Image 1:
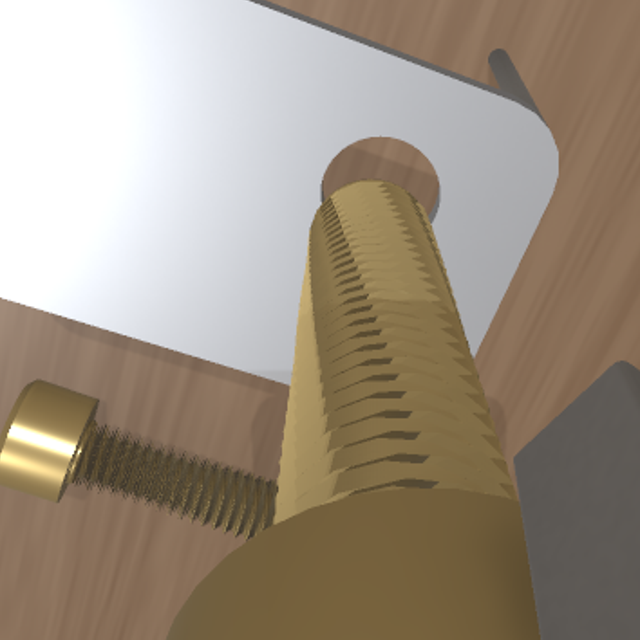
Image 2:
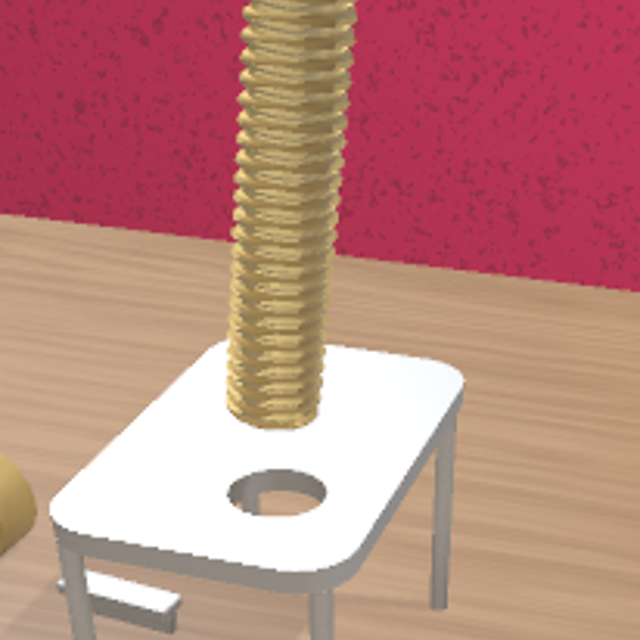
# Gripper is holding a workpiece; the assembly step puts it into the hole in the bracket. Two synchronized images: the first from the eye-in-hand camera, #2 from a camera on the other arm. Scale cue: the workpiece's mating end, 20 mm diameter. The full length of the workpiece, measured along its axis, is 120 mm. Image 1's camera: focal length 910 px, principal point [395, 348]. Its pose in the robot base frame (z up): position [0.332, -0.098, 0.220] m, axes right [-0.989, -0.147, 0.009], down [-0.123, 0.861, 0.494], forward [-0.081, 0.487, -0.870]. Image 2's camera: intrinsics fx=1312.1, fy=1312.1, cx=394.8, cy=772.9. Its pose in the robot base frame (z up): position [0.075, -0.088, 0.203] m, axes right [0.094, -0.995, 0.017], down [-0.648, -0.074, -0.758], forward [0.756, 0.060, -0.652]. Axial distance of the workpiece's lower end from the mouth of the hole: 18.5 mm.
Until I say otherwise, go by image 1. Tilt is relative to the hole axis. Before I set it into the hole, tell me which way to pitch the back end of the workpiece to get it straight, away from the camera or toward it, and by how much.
Away from the camera by 6°
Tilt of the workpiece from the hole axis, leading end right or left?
Left
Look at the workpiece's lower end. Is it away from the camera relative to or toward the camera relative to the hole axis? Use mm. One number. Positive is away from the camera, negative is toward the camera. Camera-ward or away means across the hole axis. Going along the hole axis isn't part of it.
0.3
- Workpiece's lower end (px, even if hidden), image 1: [370, 236]
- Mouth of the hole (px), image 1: [380, 195]
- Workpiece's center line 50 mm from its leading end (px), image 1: [382, 363]
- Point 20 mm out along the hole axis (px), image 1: [380, 238]
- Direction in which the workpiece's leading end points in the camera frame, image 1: [-0.05, -0.40, 0.92]
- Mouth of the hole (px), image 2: [277, 492]
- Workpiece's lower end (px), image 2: [272, 409]
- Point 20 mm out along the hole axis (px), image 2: [273, 405]
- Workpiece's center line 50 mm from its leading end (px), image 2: [290, 156]
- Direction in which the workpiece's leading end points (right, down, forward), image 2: [-0.13, 0.73, 0.67]
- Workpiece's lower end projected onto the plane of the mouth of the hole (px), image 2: [276, 489]
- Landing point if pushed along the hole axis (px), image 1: [372, 196]
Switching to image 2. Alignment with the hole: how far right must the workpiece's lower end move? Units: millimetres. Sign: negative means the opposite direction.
0.2
